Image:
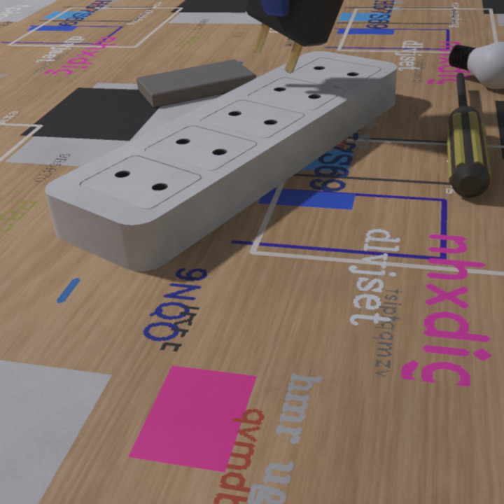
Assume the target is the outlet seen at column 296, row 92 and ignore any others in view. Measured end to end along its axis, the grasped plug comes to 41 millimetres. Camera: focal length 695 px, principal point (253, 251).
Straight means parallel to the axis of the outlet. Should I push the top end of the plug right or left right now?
Left
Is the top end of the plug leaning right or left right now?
Right
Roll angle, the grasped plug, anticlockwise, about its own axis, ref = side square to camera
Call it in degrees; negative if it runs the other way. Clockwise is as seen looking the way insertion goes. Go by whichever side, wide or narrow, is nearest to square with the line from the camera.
-30
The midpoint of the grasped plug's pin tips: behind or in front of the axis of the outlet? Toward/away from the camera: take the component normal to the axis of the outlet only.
Behind
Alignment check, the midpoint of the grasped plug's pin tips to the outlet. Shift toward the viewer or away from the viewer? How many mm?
8 mm toward
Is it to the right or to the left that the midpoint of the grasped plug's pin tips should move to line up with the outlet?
Right
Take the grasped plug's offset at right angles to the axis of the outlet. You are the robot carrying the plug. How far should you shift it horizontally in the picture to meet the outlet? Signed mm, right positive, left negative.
+11 mm
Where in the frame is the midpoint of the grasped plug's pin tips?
(272, 61)
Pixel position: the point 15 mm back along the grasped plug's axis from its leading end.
(283, 30)
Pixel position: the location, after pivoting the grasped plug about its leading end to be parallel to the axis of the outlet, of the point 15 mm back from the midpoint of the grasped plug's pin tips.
(271, 28)
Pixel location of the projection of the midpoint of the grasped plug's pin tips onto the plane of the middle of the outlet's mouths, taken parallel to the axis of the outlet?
(273, 87)
